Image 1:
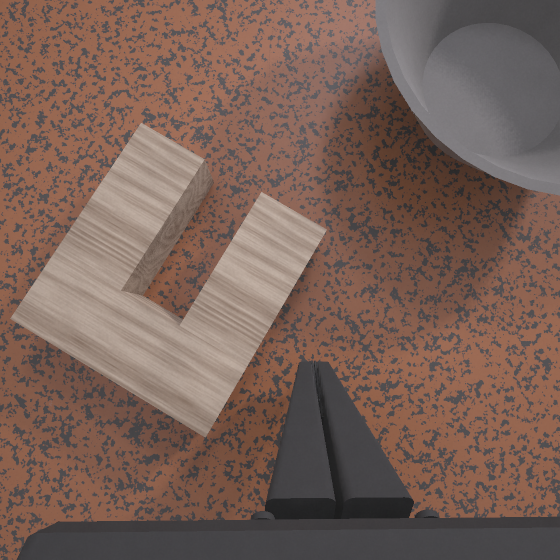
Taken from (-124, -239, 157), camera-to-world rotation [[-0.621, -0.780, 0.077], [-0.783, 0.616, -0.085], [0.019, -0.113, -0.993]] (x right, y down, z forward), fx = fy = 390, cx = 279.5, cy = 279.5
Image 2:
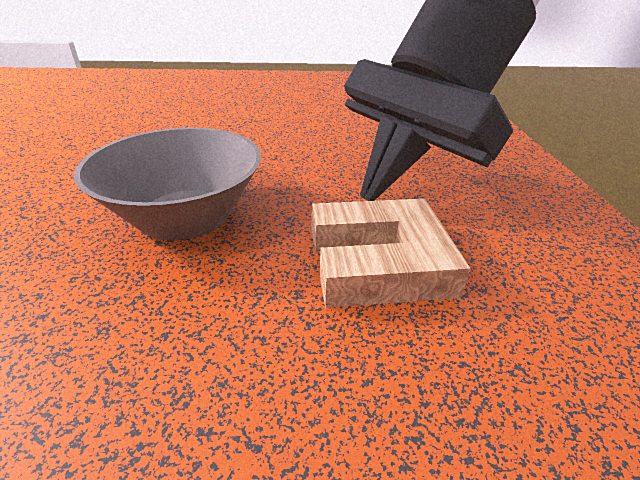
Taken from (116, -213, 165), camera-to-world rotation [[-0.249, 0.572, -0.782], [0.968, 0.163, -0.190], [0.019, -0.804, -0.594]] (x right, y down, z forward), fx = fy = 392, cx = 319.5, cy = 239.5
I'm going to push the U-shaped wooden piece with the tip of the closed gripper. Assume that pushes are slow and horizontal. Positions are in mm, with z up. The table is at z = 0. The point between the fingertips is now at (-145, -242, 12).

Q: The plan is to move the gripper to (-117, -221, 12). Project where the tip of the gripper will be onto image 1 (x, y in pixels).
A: (222, 338)

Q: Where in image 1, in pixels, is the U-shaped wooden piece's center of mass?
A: (174, 285)

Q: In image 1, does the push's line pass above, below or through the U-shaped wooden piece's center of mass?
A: Below it

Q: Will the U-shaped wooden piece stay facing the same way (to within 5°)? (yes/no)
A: no
